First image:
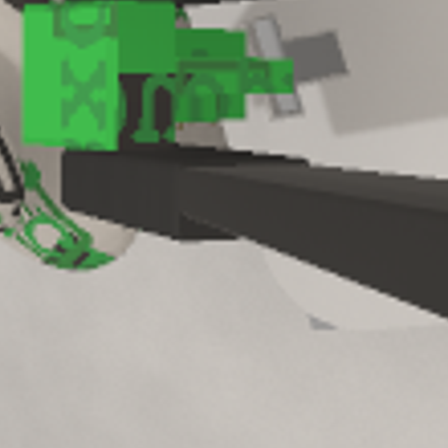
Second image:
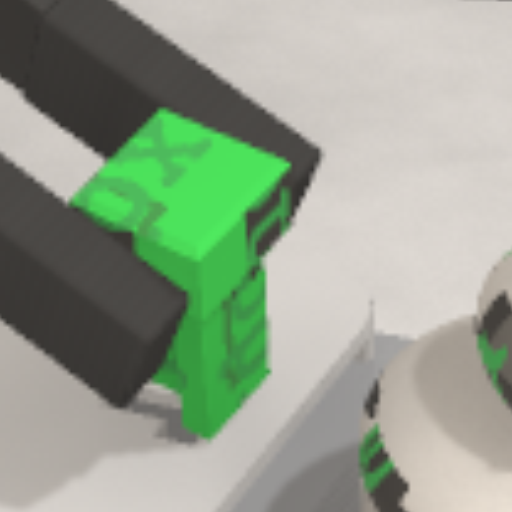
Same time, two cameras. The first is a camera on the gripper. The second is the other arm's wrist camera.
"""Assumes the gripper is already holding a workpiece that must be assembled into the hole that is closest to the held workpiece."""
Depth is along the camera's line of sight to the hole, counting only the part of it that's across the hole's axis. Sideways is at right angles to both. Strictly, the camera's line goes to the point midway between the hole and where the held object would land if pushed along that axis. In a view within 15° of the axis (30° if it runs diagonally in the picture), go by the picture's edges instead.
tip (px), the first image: (258, 75)
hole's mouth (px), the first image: (297, 62)
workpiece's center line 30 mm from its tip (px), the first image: (103, 75)
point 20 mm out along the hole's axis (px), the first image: (223, 99)
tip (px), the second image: (197, 386)
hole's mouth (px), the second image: (165, 402)
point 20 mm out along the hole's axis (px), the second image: (157, 267)
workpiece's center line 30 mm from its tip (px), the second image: (182, 218)
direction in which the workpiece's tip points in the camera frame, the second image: [0.12, 0.65, 0.75]
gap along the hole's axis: 4 mm
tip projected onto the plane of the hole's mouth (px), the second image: (199, 409)
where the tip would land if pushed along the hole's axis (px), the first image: (271, 69)
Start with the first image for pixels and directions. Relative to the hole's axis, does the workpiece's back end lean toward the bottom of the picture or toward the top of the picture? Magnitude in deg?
up, 17°
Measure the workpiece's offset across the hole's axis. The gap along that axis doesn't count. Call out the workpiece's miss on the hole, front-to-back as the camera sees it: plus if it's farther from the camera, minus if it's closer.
+5 mm
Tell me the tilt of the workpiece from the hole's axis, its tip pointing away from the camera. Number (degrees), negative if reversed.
-4
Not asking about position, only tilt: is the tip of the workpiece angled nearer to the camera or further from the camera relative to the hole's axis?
nearer
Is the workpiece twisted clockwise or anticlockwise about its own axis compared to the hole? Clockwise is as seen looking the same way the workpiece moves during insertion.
clockwise
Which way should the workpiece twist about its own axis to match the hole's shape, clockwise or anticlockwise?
anticlockwise
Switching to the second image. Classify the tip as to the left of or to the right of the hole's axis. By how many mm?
right, 4 mm
